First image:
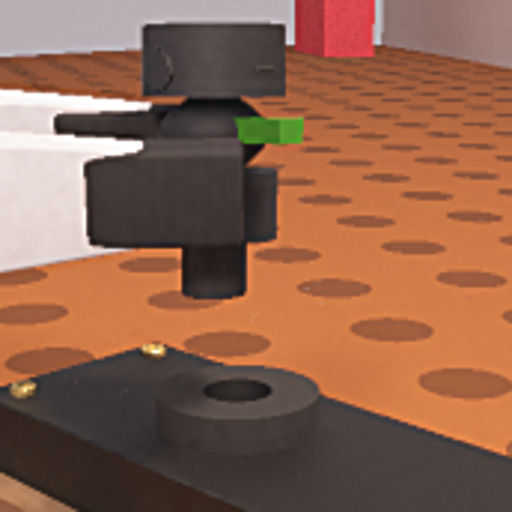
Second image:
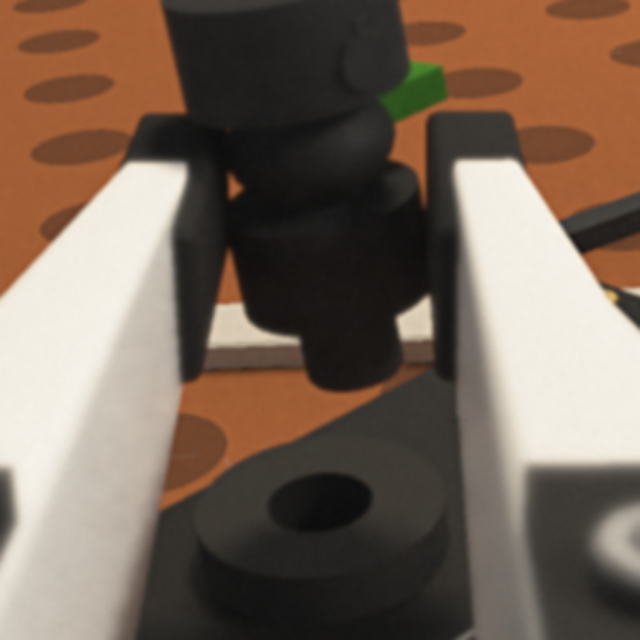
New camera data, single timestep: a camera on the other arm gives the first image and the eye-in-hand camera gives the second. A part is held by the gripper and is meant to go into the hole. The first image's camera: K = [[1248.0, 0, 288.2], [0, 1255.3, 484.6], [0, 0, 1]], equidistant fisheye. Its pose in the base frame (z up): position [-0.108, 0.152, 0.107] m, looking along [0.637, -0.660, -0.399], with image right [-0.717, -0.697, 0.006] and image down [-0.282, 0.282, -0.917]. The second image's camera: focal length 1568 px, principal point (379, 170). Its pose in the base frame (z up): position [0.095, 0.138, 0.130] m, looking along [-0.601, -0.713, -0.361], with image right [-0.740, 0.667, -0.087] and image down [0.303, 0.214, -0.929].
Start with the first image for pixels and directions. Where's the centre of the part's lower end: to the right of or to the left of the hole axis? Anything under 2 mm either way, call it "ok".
left

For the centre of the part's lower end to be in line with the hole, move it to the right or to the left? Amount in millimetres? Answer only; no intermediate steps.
right, 3.2 mm

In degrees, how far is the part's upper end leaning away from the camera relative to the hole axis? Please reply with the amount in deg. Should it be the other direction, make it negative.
5

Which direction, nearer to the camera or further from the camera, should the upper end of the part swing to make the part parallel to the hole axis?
nearer

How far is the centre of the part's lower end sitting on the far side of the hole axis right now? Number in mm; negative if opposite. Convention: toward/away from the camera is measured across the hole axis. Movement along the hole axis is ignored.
-5.1

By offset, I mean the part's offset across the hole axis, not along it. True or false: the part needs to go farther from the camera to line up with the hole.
True
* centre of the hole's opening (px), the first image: (237, 390)
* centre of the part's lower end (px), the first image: (214, 294)
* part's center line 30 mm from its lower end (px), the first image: (213, 76)
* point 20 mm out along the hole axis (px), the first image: (236, 256)
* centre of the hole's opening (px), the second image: (320, 501)
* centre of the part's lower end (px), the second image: (356, 368)
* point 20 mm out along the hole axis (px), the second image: (298, 316)
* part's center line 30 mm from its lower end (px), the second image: (292, 57)
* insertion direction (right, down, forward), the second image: [0.09, 0.93, 0.36]
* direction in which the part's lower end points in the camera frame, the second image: [0.17, 0.92, 0.35]
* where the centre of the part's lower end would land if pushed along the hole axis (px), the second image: (371, 517)
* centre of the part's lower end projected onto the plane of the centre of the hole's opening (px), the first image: (215, 402)

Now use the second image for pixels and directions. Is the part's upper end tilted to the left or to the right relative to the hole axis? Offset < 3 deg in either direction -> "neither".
left
